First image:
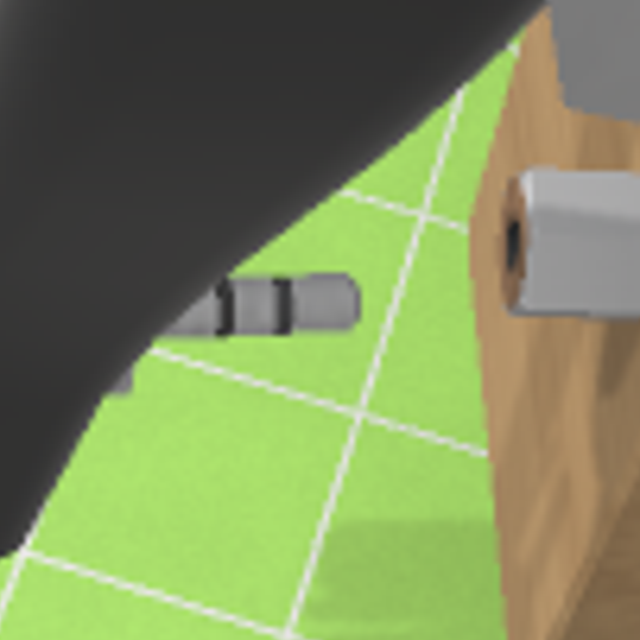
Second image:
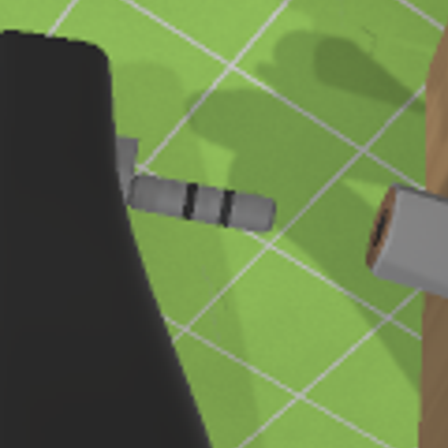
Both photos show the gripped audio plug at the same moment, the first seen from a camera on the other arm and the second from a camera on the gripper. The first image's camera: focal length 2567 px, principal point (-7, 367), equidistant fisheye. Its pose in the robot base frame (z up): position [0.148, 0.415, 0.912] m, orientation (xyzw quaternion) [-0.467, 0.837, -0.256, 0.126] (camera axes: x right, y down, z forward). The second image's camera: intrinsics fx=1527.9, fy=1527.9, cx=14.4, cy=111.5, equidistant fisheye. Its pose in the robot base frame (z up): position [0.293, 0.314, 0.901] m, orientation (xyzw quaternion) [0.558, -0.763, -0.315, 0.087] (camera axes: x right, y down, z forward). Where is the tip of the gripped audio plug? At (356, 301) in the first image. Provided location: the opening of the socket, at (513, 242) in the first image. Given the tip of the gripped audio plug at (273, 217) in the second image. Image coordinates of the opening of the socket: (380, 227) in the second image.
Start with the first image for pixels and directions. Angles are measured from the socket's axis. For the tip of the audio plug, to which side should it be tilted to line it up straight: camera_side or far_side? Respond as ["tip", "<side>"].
["tip", "camera_side"]

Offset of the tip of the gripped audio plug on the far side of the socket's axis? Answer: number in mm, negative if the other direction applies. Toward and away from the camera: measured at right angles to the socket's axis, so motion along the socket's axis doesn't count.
-0.9

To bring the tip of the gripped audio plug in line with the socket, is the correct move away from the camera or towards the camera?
Away
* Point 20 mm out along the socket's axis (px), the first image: (182, 231)
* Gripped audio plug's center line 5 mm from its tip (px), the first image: (273, 305)
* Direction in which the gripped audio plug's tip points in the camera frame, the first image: [0.99, -0.05, 0.10]
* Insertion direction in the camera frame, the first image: [1.00, 0.03, 0.02]
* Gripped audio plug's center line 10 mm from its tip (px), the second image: (171, 197)
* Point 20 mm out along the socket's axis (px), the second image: (177, 166)
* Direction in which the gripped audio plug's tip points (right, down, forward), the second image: [0.98, 0.18, -0.10]
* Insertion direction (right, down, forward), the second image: [0.96, 0.28, -0.06]
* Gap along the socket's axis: 9.6 mm
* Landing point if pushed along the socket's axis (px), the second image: (368, 245)
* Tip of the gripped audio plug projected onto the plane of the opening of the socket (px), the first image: (514, 306)
